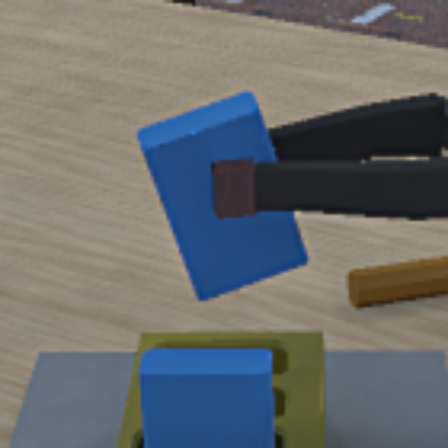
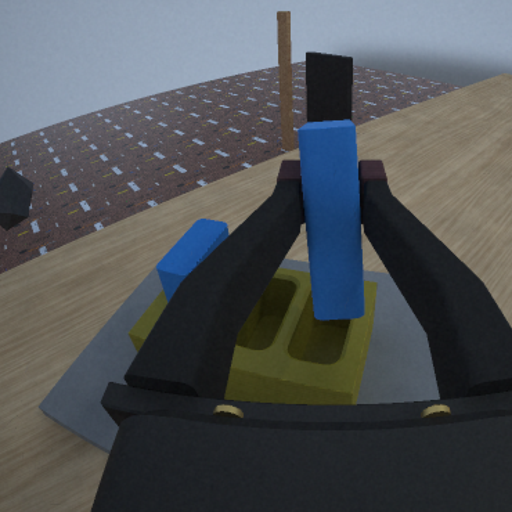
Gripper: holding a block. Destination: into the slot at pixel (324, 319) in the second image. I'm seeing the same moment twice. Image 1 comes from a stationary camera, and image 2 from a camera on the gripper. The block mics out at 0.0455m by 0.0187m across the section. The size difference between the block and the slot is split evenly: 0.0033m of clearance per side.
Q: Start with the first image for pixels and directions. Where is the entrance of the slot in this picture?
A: (220, 357)

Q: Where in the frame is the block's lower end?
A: (250, 271)

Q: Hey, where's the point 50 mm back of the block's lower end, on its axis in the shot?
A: (212, 162)

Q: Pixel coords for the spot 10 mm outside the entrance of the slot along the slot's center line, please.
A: (219, 334)

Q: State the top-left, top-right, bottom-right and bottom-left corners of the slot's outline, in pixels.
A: (157, 342), (288, 341), (286, 372), (151, 373)

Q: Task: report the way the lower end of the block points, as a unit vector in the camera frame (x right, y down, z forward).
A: [0.25, 0.78, 0.57]

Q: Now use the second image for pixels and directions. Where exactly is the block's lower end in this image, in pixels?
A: (339, 291)

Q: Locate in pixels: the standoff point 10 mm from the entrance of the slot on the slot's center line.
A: (323, 305)

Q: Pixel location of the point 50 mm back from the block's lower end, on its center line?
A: (331, 172)

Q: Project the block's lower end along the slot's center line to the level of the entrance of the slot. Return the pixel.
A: (338, 340)

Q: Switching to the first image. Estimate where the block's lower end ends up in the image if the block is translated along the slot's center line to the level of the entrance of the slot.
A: (252, 345)

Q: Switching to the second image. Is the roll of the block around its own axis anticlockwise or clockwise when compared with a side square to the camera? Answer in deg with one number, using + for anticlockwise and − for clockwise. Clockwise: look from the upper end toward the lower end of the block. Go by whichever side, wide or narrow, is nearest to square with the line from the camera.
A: -1.4

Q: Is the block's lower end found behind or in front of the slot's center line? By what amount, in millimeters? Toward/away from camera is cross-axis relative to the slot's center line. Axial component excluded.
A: in front, 13.9 mm

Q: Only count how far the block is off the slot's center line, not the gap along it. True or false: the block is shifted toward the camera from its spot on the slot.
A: True

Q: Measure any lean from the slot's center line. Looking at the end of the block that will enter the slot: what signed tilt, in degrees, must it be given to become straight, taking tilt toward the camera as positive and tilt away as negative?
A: -15.7°

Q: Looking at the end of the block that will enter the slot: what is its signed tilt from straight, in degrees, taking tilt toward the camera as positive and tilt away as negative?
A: 15.7°

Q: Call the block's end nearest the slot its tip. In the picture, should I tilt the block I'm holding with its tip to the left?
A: Yes

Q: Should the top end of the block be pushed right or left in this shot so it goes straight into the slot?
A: Right.

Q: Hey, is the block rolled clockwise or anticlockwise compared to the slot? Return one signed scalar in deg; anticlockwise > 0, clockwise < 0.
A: +12.9

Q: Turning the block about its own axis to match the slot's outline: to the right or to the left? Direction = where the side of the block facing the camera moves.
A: left

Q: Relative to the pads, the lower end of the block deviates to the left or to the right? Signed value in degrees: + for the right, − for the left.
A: +3.8

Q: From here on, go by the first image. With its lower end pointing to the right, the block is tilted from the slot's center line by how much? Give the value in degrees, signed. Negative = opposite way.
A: +14.8
